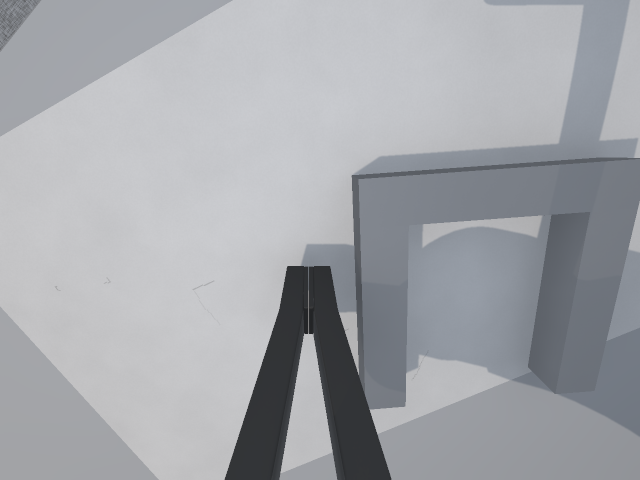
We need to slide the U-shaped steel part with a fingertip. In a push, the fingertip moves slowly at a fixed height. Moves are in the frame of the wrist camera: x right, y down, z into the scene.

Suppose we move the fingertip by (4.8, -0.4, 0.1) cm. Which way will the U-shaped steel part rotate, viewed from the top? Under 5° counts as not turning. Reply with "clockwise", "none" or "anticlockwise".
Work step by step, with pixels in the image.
The push goes from (308, 280) to (406, 273).
In the image, it goes mostly right.
The center of mass is at (481, 266).
The push's line passes through the center of mass.
Pushing right, through the center of mass, slides it with almost no turn.
Answer: none
